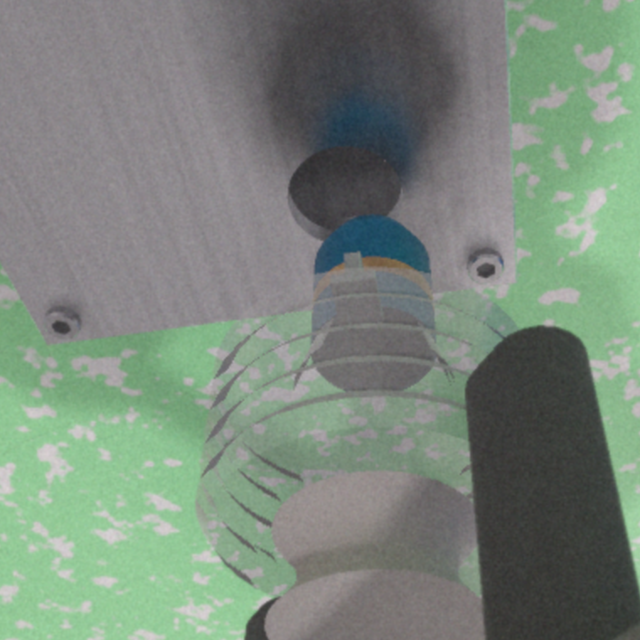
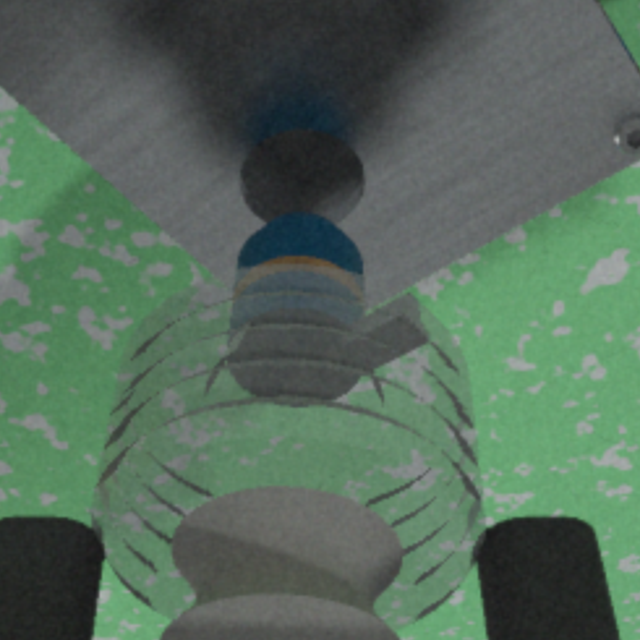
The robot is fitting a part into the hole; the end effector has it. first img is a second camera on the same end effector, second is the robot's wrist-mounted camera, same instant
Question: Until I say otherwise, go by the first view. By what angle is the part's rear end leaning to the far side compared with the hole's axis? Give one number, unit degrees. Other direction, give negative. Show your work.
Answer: Tip at (372, 248)
50 mm back along its center line: (376, 520)
If it were straight, that would be at (383, 512)
The difference has a component of 8.4 px to the far side
At about 5.09 px/mm, that's 8.4 / 5.09 = 1.7 mm
Its rear end leans asin(1.7 / 50) = 2° that way, so its tip points to the near side
Answer: 2
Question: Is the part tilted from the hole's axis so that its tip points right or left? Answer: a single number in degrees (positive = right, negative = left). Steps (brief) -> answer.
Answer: Tip at (372, 248)
50 mm back along its center line: (376, 520)
If it were straight, that would be at (383, 512)
The difference has a component of 7.1 px left
At about 8.56 px/mm, that's 7.1 / 8.56 = 0.8 mm
Its rear end leans asin(0.8 / 50) = 1° that way, so its tip points right
Answer: 1
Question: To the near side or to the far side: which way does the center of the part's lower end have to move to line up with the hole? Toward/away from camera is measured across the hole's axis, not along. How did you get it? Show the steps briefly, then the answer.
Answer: The first view: tip at (372, 248), hole at (345, 198)
The second view: tip at (301, 248), hole at (302, 182)
Let g be the gap along the axis, d the offset away from the first view's camera, and s the offset to the right in the first view
s ≈ 3.9 mm
In the first view it looks 7.4 mm out along the axis: 0.56 g + 0.83 d - 0.02 s = 7.4
In the second view it looks -0.3 mm across the axis (right is positive): -0.87 d + 0.49 s = -0.3
Solving: g = 9.6 mm, d = 2.5 mm
Answer: Near side
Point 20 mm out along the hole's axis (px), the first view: (346, 279)
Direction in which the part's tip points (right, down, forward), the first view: [-0.02, -0.77, 0.63]
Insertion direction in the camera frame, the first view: [-0.04, -0.75, 0.66]
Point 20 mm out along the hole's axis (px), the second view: (303, 269)
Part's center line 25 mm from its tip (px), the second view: (295, 375)
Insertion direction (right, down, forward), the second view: [0.00, -0.77, 0.64]
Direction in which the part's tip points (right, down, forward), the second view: [0.04, -0.77, 0.64]
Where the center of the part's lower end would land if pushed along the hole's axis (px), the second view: (300, 208)
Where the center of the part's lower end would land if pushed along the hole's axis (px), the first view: (370, 211)
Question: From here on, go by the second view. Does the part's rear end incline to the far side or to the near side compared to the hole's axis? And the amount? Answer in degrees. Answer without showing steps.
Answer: 0 deg
